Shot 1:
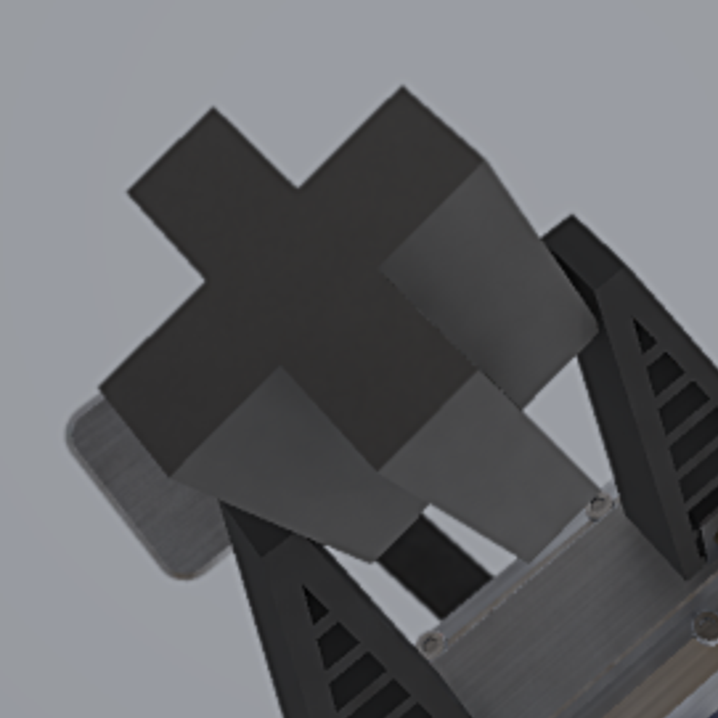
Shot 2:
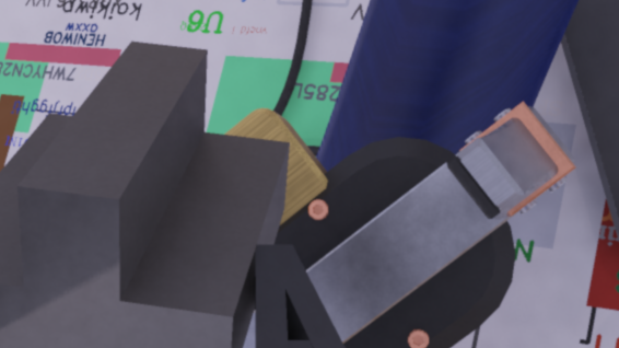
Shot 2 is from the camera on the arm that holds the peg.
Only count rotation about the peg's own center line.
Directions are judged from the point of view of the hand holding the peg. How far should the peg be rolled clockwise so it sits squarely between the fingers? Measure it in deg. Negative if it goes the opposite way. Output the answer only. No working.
-3
